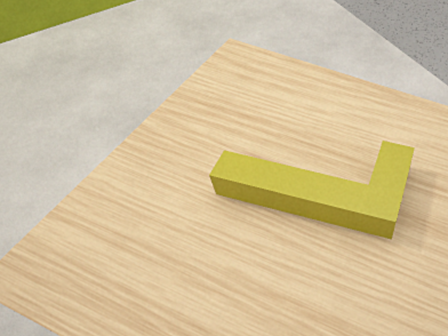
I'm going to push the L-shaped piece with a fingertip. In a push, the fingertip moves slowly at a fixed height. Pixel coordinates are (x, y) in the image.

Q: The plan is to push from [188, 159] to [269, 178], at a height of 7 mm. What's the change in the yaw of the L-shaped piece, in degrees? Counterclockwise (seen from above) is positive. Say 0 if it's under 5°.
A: 0

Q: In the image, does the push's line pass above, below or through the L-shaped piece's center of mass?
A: Through it
